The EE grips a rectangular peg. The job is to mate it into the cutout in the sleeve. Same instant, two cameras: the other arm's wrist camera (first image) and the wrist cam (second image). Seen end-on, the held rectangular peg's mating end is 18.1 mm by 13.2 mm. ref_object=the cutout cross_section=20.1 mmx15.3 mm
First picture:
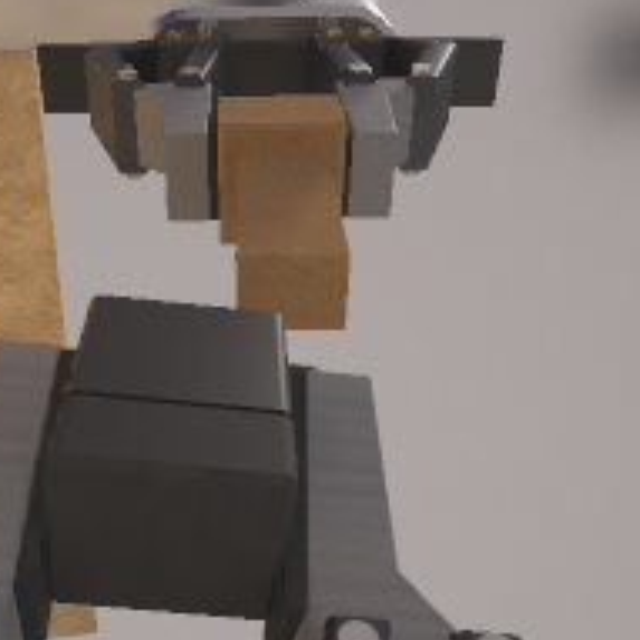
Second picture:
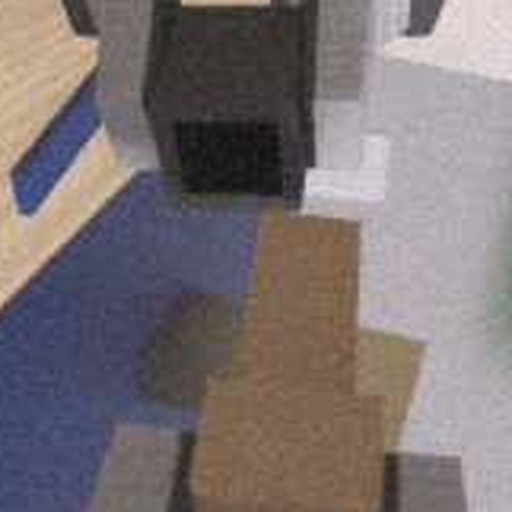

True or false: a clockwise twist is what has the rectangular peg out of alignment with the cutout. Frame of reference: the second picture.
True

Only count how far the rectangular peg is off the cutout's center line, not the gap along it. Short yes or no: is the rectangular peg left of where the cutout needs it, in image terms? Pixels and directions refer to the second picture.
No

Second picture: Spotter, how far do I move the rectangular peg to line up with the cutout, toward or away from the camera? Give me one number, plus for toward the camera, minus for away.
+2.2 mm
